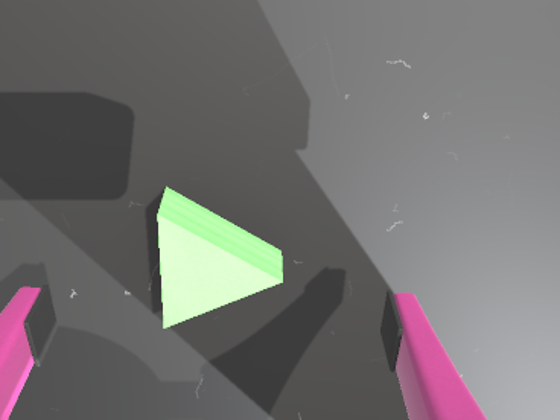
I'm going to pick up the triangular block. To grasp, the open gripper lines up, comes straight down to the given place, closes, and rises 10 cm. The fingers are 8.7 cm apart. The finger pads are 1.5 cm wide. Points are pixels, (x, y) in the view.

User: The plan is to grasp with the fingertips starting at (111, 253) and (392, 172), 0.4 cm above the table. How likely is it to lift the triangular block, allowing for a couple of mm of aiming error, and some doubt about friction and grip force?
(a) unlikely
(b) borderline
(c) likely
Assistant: b
